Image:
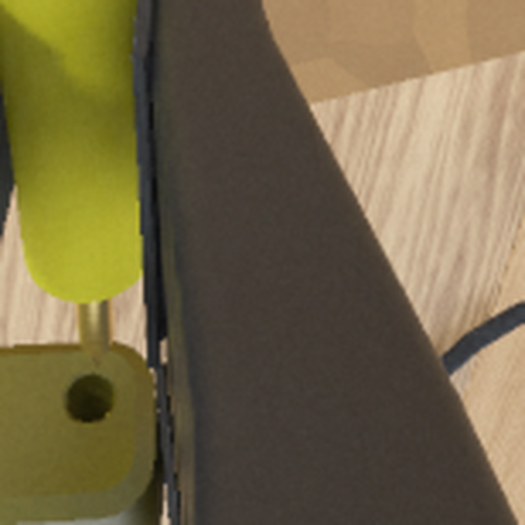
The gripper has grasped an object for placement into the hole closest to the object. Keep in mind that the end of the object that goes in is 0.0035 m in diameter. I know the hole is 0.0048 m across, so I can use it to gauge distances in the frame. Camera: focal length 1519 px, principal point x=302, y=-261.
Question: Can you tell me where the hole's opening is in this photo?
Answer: x=89, y=396

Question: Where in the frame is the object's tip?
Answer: x=98, y=364

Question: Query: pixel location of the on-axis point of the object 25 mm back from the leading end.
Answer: x=86, y=213

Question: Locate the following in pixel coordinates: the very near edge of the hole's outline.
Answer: x=94, y=420

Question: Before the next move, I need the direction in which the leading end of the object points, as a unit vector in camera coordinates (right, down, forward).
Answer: [-0.04, 0.78, 0.62]

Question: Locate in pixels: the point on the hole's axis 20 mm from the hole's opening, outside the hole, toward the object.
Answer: x=72, y=308

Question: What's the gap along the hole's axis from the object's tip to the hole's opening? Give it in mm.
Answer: 6.1 mm

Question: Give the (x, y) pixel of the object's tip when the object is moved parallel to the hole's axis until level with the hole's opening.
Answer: x=103, y=390

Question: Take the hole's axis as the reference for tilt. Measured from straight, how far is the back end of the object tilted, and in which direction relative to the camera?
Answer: 6°, away from the camera

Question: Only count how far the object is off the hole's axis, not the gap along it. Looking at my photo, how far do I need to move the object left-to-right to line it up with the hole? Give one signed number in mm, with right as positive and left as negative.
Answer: -1.4 mm

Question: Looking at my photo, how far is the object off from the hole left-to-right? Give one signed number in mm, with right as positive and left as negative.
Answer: +1.4 mm

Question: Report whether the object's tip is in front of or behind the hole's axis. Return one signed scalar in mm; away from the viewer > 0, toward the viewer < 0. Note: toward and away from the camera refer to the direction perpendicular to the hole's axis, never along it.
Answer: +0.3

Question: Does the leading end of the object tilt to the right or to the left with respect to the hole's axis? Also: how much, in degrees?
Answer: 3 degrees left

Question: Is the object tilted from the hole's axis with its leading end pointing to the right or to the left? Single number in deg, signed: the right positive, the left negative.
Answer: -3
